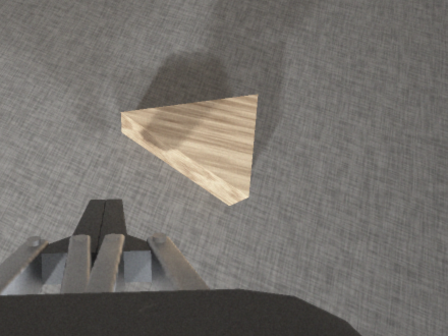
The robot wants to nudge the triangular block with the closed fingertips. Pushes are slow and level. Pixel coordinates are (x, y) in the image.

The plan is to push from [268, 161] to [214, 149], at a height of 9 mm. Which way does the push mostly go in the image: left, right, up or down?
left

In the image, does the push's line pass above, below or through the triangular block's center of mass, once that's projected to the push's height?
Through it

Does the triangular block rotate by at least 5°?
No
